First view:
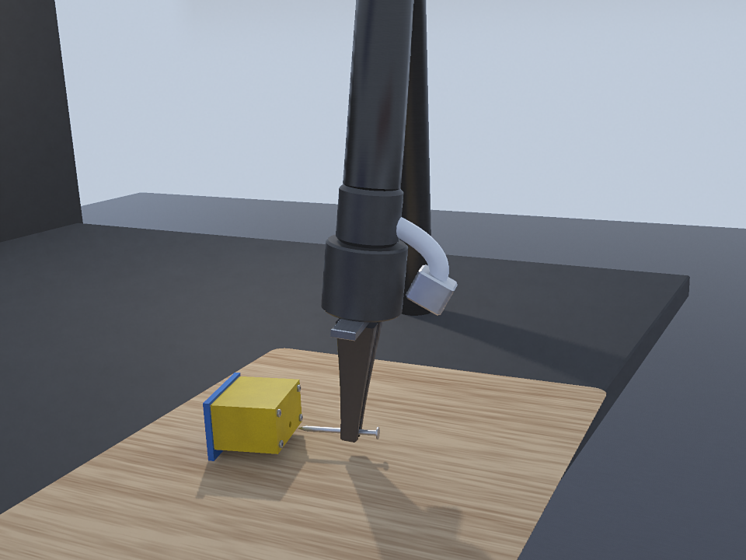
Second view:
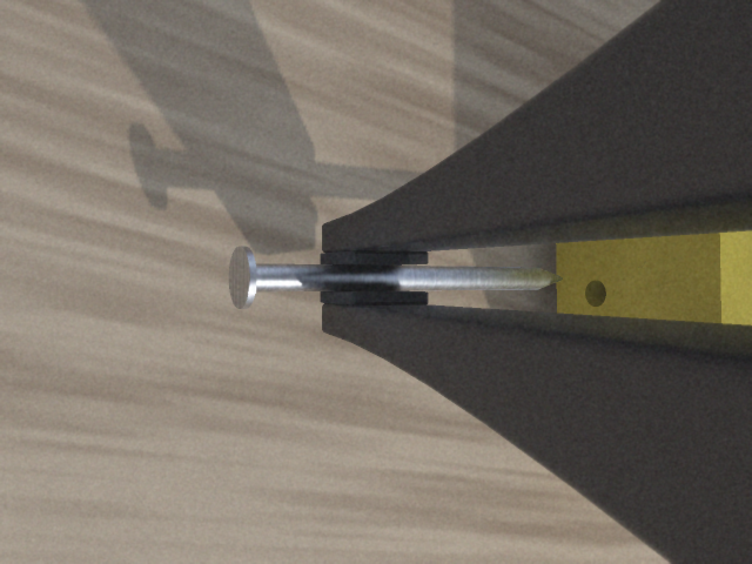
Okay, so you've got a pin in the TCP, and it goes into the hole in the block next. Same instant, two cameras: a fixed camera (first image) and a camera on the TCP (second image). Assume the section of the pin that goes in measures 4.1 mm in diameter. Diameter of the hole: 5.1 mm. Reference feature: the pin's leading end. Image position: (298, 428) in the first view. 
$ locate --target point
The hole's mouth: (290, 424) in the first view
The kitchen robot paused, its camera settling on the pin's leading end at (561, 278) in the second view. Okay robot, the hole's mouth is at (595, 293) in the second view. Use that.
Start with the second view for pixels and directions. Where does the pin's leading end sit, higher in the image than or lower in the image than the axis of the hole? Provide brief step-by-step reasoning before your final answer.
Tip at (561, 278), hole at (595, 293)
Gap along the axis ≈ 7.3 mm
Pushed straight in, it lands at (589, 278)
Its miss has a component of 14.8 px up in the image
Scale that way ≈ 5.22 px/mm
Offset = 14.8 / 5.22 = 2.8 mm
Answer: Higher
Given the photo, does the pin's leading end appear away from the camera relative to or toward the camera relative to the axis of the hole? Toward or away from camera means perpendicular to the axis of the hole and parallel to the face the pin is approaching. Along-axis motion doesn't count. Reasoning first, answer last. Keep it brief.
The second view: tip at (561, 278), hole at (595, 293)
The first view: tip at (298, 428), hole at (290, 424)
Let g be the gap along the axis, d the offset away from the second view's camera, and s the offset downward in the second view
s ≈ -2.8 mm
In the second view it looks 6.0 mm out along the axis: 0.68 g + 0.73 d + 0.01 s = 6.0
In the first view it looks 2.5 mm across the axis (down is positive): 0.91 d - 0.42 s = 2.5
Solving: g = 7.3 mm, d = 1.5 mm
Answer: Away
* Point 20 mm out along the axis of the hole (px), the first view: (315, 425)
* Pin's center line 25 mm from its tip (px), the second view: (453, 278)
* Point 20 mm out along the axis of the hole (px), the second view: (514, 294)
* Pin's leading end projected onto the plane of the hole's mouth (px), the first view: (289, 427)
